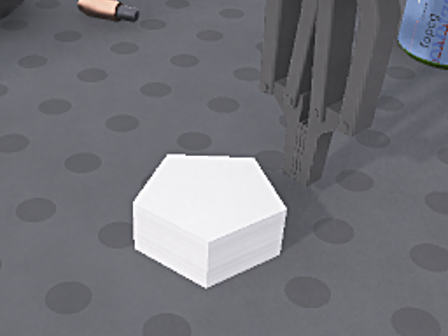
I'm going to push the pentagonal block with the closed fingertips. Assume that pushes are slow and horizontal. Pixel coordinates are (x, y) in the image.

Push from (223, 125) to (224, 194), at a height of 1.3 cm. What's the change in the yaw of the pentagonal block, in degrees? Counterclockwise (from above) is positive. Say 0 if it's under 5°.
-16
